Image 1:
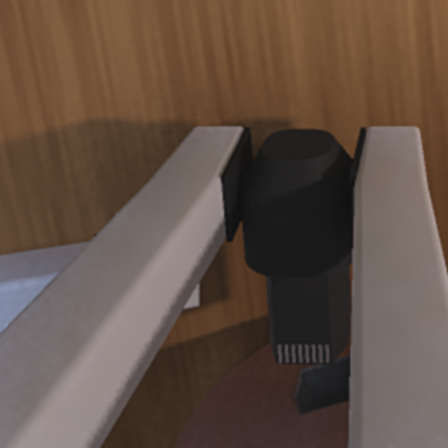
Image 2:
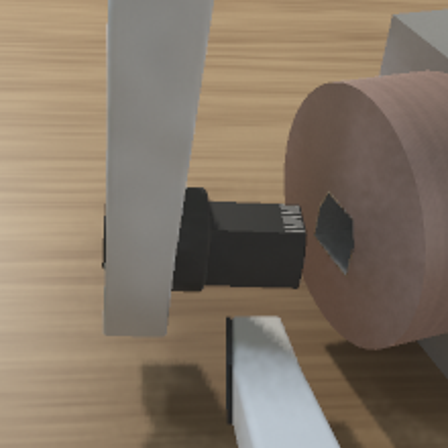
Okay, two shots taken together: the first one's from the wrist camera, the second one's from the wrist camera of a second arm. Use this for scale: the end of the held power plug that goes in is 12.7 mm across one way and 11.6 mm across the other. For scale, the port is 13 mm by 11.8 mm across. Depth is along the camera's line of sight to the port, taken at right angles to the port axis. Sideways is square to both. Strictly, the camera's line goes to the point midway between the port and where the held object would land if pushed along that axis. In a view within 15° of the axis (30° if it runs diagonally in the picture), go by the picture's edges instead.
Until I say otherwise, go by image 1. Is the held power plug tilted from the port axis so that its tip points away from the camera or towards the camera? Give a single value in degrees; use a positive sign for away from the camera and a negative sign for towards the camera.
8
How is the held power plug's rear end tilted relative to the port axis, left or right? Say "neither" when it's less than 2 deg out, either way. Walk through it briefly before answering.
Tip at [310, 342]
30 mm back along its center line: [300, 182]
If it were straight, that would be at [240, 191]
The difference has a component of 57.9 px right
At about 6.53 px/mm, that's 57.9 / 6.53 = 8.9 mm
Its rear end leans asin(8.9 / 30) = 17° that way, so its tip points left
So: Right
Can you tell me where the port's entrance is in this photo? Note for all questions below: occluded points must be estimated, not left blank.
[331, 382]
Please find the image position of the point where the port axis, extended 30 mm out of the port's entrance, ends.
[263, 234]
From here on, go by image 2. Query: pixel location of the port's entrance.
[335, 231]
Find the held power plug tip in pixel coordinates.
[299, 243]
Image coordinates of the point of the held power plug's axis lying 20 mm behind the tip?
[193, 239]
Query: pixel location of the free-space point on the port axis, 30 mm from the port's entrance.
[190, 258]
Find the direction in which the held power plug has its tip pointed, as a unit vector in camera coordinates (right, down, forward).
[0.99, 0.04, 0.11]
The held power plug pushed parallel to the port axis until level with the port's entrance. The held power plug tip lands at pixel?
[336, 236]
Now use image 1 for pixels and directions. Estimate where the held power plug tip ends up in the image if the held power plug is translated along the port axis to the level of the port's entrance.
[327, 380]
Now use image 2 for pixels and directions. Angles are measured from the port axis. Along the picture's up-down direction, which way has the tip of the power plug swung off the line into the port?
Downward
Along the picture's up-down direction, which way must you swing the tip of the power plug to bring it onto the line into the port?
Upward
